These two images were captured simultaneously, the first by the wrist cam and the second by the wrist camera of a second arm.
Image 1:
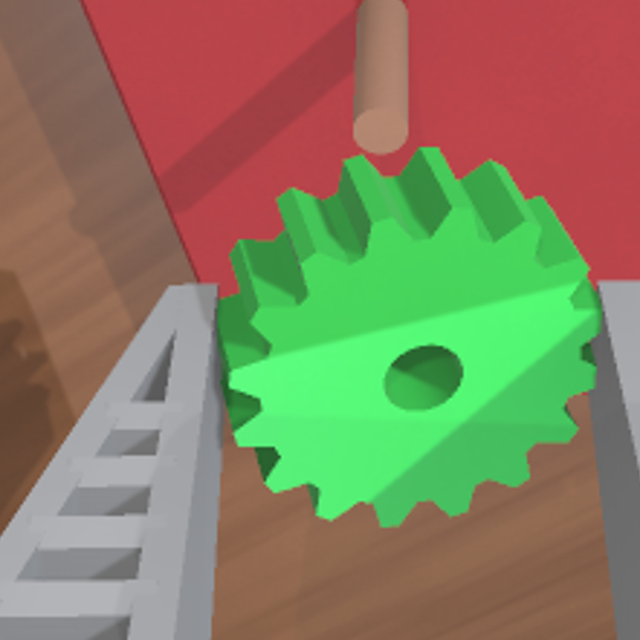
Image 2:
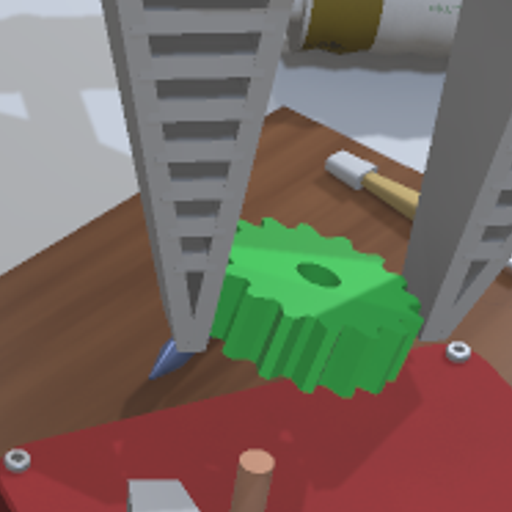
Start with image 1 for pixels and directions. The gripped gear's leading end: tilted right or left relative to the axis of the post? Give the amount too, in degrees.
14 degrees left
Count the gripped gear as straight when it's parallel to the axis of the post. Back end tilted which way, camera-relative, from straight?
Toward the camera.
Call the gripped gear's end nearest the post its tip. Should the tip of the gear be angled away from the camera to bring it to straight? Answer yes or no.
no
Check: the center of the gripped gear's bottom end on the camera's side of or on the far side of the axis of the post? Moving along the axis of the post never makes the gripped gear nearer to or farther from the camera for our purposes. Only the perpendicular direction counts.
far side
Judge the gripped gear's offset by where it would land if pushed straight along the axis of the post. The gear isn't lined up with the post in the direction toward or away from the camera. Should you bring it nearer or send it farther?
Nearer
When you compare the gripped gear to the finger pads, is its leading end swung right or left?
left
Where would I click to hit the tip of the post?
[380, 131]
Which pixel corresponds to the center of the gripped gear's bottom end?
[394, 311]
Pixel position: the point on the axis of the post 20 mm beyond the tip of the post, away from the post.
[378, 250]
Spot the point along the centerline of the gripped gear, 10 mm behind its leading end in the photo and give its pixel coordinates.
[421, 374]
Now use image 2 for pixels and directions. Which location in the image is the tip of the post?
[256, 461]
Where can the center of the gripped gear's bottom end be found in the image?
[293, 333]
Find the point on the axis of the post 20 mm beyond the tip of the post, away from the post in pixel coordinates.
[274, 370]
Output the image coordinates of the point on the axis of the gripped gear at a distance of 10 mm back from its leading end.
[317, 278]
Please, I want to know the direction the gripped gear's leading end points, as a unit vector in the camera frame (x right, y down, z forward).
[-0.25, 0.76, 0.60]
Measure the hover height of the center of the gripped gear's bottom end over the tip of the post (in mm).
28.0
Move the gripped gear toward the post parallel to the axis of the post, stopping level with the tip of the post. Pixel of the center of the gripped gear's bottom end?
[267, 464]
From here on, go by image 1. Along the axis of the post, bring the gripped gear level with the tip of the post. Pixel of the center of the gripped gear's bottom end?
[395, 138]
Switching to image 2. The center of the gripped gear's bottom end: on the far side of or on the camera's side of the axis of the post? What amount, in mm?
0.3 mm to the camera's side
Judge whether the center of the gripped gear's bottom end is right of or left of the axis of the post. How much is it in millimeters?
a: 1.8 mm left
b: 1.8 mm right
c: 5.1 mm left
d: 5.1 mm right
b
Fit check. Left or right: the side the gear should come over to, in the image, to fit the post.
Left
